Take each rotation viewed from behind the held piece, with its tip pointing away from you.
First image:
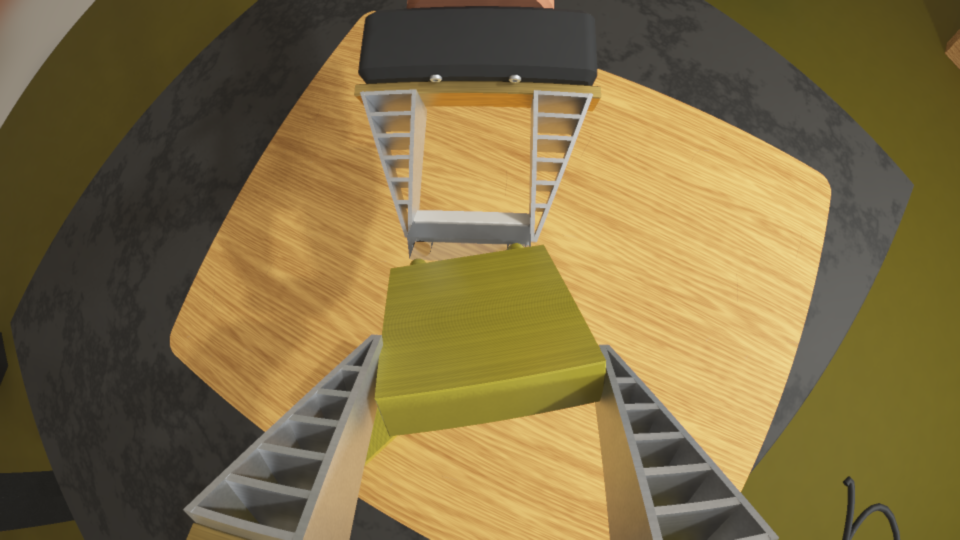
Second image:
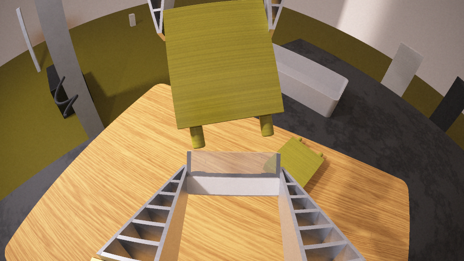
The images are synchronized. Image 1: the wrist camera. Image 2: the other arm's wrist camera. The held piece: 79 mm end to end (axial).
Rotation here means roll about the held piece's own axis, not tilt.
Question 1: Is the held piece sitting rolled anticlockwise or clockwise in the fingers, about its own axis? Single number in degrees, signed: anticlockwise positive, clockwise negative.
+8
